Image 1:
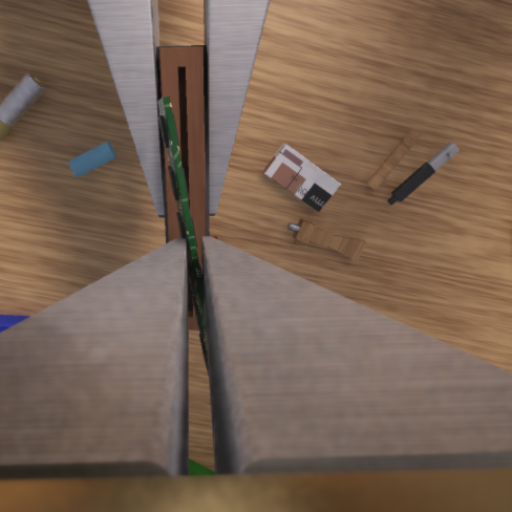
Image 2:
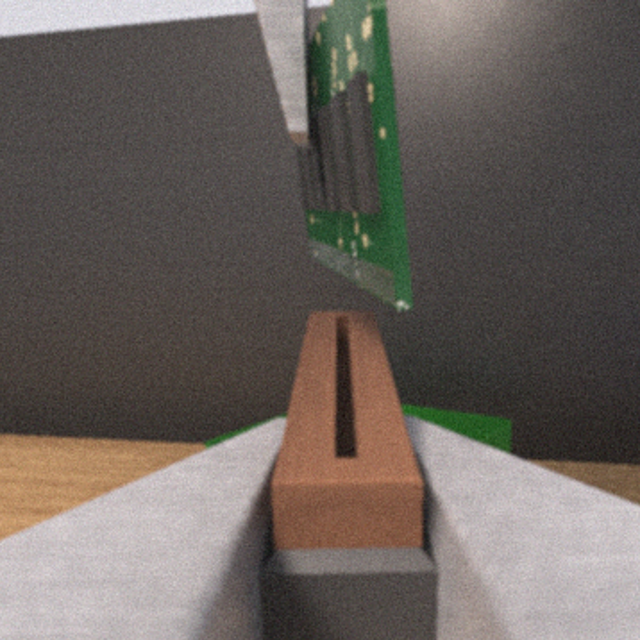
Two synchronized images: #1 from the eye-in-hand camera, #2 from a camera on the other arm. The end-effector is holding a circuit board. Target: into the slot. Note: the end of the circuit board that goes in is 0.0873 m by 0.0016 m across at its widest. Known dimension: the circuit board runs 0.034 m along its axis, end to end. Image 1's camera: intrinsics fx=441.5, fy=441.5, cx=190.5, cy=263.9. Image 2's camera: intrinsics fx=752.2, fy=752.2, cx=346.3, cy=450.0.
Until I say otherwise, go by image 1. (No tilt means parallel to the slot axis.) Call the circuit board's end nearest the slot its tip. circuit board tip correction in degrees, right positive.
6
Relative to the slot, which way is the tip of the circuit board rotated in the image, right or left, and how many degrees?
Left, 6 degrees
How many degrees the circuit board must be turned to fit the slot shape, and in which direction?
8° clockwise
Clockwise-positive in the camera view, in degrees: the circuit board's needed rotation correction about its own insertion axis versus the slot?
8°
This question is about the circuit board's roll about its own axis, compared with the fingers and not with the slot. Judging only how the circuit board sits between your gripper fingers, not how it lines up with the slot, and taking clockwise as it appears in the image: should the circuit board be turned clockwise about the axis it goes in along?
Yes
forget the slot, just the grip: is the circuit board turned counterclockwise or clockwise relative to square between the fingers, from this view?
counterclockwise
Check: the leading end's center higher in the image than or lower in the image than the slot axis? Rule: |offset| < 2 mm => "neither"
lower
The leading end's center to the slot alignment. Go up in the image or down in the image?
up
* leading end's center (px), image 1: (185, 238)
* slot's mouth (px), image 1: (186, 203)
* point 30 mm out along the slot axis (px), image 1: (185, 224)
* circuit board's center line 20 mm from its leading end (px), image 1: (192, 257)
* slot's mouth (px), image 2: (343, 361)
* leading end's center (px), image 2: (344, 274)
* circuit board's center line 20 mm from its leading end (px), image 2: (329, 140)
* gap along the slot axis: 12 mm
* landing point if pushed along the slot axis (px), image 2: (345, 348)
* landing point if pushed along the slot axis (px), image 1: (185, 229)
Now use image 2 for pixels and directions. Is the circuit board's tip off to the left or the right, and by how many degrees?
The right, 6°
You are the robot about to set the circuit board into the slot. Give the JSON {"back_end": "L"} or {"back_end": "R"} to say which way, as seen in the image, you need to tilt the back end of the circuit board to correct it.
{"back_end": "R"}
